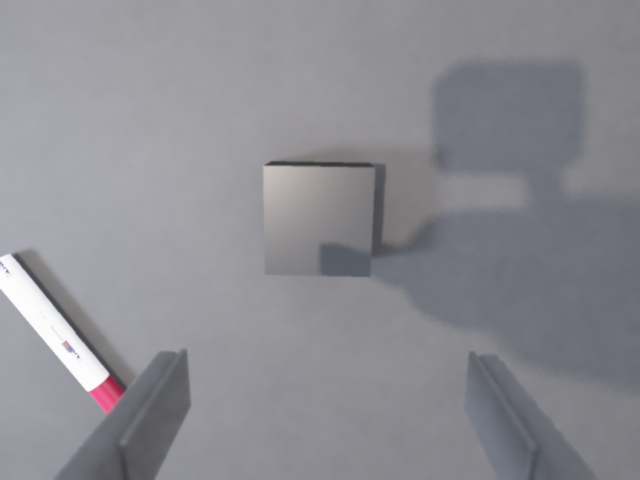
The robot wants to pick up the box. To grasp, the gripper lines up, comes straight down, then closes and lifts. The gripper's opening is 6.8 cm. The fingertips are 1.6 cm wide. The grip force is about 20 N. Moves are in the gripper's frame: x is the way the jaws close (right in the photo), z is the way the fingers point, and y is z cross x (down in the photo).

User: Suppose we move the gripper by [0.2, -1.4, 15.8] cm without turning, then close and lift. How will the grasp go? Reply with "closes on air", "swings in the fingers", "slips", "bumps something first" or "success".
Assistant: bumps something first

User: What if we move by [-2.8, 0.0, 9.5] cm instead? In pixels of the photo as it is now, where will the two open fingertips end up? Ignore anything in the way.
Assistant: [191, 263] and [340, 264]

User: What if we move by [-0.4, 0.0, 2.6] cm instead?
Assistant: [202, 331] and [427, 333]

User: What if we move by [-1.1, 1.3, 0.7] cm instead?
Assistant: [159, 405] and [412, 408]

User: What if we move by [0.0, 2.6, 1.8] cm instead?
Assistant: [213, 423] and [441, 426]

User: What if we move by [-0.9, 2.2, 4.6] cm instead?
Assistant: [206, 363] and [396, 365]

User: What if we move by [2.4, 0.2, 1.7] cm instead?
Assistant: [290, 350] and [532, 353]

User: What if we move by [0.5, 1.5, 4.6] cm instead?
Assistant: [244, 344] and [436, 346]
